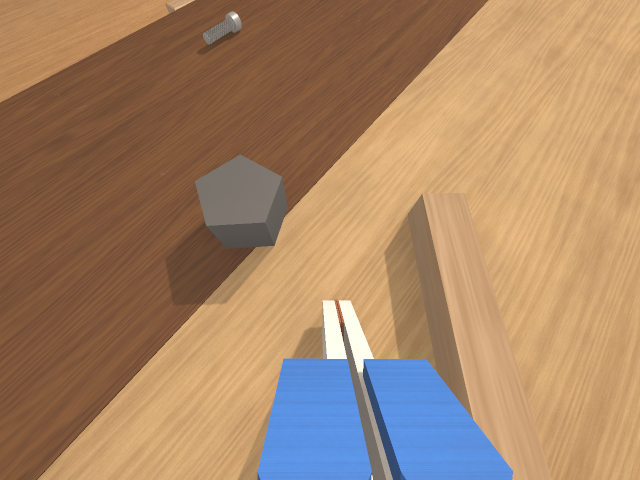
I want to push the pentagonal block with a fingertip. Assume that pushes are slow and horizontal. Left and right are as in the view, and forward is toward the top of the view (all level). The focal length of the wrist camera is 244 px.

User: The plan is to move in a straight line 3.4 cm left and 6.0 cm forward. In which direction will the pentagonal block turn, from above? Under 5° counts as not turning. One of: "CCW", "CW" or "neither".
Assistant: CCW

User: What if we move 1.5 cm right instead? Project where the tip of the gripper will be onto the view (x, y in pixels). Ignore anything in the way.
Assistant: (368, 317)

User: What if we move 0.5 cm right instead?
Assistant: (347, 317)

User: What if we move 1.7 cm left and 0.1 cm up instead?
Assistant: (300, 316)
